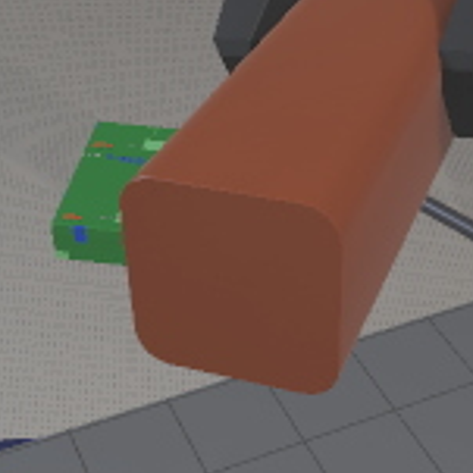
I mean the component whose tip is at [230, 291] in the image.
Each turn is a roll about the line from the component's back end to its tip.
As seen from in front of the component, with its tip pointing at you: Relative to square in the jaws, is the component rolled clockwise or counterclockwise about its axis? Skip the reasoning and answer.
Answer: Clockwise
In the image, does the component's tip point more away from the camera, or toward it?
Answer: Toward
